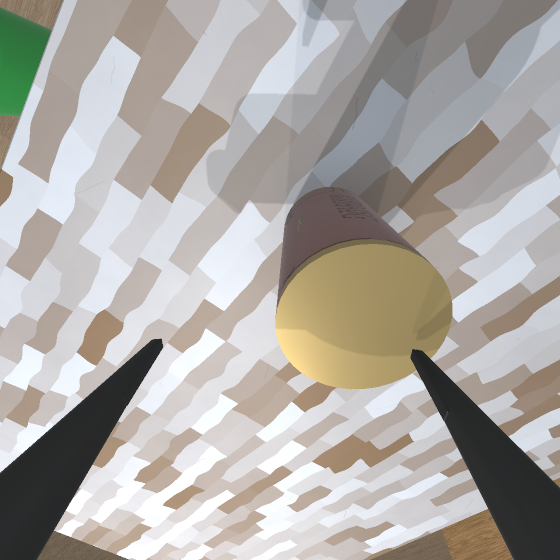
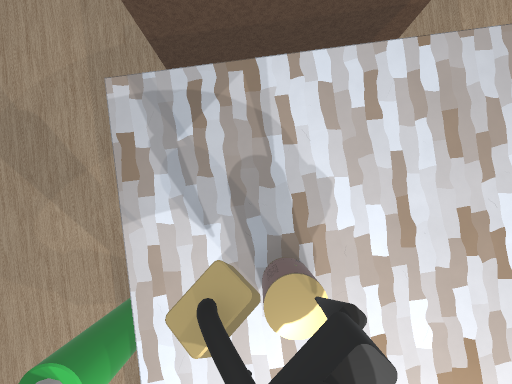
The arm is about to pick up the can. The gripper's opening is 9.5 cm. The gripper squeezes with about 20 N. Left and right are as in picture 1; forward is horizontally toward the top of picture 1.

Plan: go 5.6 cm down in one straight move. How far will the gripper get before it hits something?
About 0.6 cm
